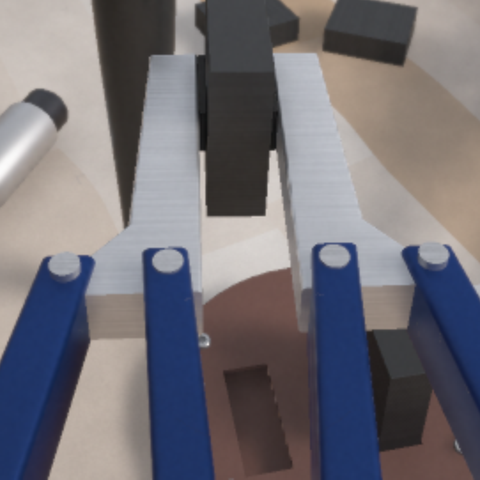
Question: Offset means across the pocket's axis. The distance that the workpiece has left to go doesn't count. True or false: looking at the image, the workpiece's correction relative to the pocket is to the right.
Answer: True
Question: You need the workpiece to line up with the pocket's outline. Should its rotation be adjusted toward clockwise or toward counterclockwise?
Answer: It should be adjusted toward counterclockwise.
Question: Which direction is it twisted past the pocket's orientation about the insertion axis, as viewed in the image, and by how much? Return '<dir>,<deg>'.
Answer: clockwise,8
